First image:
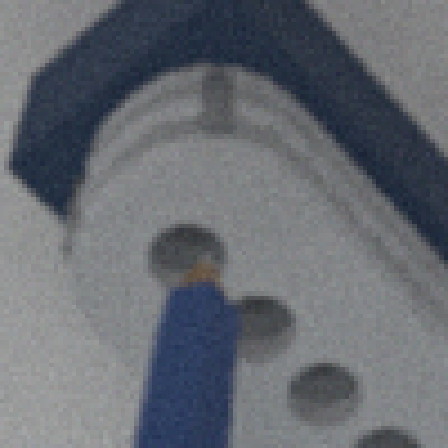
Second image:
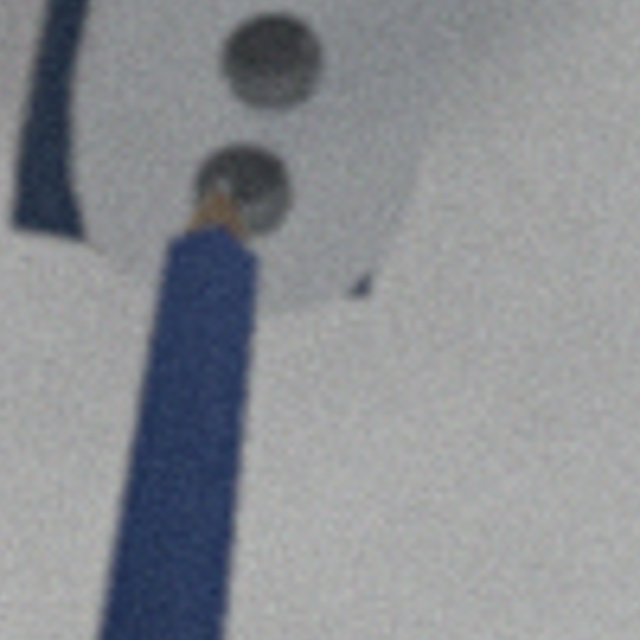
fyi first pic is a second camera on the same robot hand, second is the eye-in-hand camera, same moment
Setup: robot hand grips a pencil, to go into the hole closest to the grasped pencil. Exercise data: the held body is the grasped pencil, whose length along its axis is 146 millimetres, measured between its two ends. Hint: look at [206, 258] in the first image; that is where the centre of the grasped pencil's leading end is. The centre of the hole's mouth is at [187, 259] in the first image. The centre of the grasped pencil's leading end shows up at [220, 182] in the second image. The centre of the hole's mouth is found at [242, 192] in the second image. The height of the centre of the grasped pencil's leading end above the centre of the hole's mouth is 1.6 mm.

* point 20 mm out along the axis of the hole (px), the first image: [183, 333]
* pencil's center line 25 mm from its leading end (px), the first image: [197, 323]
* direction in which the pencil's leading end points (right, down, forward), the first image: [0.04, -0.50, 0.86]
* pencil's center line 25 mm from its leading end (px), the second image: [208, 278]
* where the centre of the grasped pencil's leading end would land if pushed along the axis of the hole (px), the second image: [219, 179]
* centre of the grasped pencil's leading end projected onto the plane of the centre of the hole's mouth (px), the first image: [207, 252]
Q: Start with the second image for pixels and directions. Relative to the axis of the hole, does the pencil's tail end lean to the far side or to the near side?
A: far side
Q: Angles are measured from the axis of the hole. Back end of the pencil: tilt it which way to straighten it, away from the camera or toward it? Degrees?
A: Toward the camera, 5°
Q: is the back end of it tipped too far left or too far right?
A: left
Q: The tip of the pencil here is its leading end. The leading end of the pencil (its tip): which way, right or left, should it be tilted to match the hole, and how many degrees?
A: Left, 8°
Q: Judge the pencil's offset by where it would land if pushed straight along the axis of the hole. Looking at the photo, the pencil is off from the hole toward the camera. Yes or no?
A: Yes
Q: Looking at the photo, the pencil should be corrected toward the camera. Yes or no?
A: No
